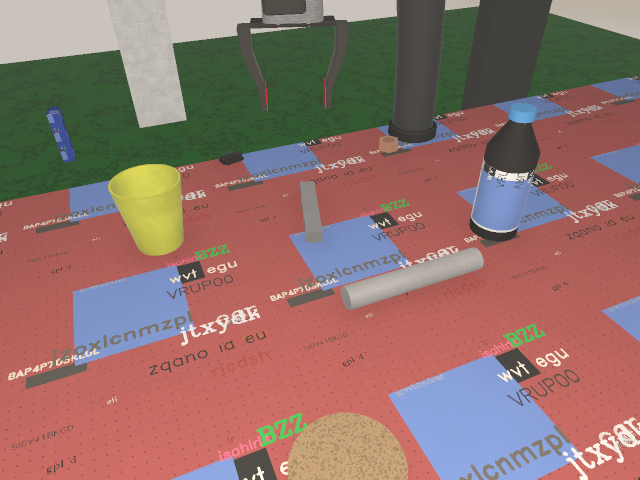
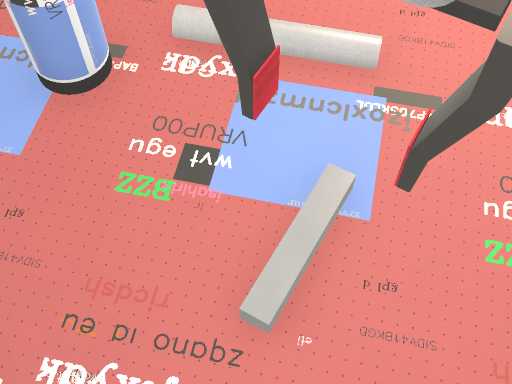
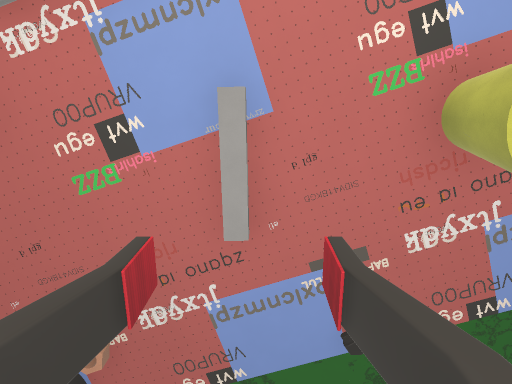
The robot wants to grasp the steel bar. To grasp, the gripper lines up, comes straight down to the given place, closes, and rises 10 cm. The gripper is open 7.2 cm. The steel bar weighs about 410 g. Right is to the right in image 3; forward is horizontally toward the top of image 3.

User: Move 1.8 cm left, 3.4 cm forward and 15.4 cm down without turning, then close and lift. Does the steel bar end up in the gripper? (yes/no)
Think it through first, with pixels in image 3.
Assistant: Open fingertips: [188, 142] and [271, 142]
Their height above the table: 0.7 cm
Way in: clear.
The fingers overlap it by 1.1 cm from their tips.
Width at the pads: 2.2 cm
Once gripped, the pads press on it head-on.
Weight: about 410 g
Center of mass: [234, 166], 2.1 cm horizontally from the middle of where it's gripped
The pads can hold that.
Answer: yes

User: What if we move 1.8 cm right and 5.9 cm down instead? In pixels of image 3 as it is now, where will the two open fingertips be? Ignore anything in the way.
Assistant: [216, 216] and [336, 216]

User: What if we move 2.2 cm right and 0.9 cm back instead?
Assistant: [207, 279] and [373, 279]

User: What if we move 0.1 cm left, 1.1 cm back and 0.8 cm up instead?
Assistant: [148, 295] and [322, 295]

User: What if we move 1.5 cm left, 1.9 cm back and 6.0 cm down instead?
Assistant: [164, 245] and [279, 245]
